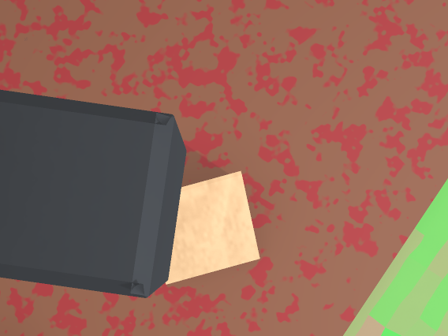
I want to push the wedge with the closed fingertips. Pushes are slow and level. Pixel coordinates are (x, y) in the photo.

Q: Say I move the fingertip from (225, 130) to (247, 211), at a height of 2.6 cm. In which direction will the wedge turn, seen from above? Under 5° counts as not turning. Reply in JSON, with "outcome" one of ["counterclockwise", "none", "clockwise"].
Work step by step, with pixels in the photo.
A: In the photo, it goes mostly down.
The center of mass is at (198, 220).
The push's line passes right of the center of mass.
Pushing down, right of the center of mass, turns it clockwise.
Answer: {"outcome": "clockwise"}
